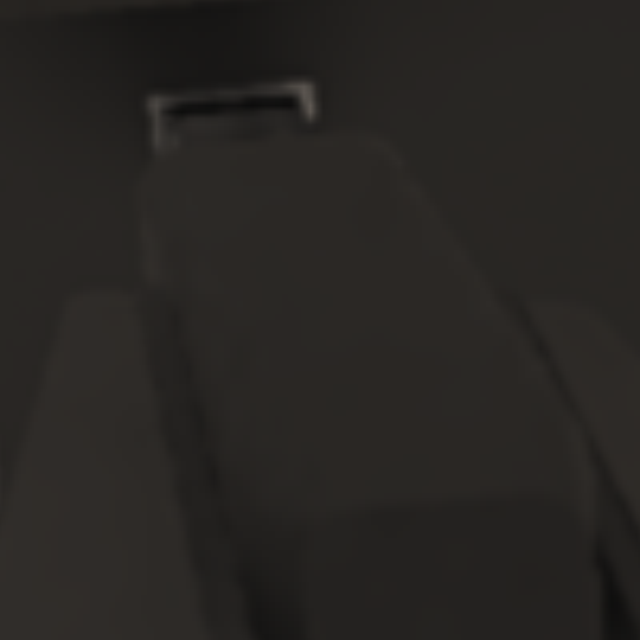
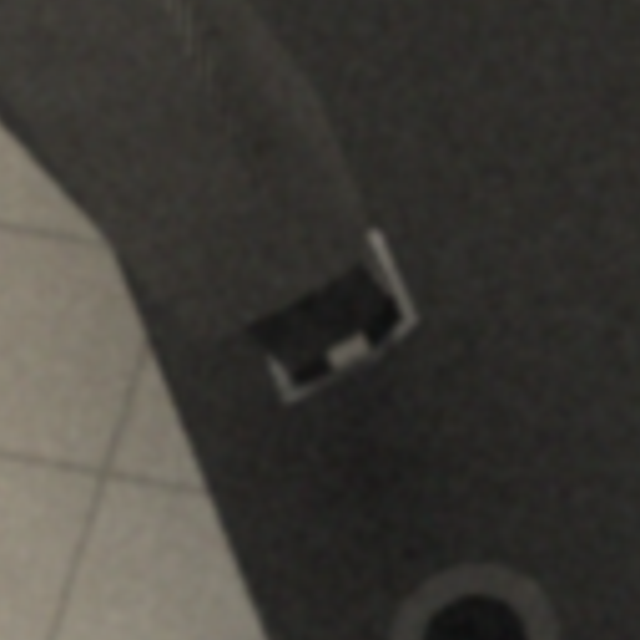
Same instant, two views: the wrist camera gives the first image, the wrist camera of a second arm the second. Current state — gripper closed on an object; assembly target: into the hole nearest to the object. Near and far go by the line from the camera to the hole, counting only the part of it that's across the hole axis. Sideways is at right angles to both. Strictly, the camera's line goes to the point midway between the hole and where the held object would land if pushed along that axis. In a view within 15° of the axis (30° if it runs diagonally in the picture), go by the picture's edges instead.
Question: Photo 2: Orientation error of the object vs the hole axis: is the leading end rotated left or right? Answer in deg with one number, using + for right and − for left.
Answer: 7
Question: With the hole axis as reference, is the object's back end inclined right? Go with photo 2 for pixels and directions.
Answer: No
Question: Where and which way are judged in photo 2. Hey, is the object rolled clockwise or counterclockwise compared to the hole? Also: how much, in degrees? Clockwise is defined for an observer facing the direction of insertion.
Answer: 0 degrees
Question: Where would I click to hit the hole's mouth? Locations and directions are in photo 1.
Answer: (235, 159)
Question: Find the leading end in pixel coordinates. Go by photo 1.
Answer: (241, 173)
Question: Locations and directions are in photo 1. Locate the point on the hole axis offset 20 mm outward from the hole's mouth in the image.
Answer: (300, 327)
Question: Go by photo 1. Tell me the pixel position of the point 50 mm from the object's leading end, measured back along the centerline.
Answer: (435, 585)
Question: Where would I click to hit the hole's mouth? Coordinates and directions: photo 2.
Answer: (328, 305)
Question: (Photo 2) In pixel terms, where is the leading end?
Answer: (320, 290)
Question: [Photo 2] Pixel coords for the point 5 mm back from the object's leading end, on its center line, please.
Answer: (291, 255)
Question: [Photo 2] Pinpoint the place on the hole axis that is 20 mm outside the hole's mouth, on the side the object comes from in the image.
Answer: (248, 135)
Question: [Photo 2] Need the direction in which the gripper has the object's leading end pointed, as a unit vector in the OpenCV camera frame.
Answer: [0.28, 0.45, 0.85]
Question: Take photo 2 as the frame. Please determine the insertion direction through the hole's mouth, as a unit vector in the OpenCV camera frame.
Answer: [0.17, 0.51, 0.84]
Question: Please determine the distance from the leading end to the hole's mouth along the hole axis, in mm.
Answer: 2.0 mm
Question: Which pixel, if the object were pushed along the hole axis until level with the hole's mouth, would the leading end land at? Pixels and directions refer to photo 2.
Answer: (327, 306)
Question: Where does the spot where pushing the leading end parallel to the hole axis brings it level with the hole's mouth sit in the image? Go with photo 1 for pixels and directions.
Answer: (236, 158)
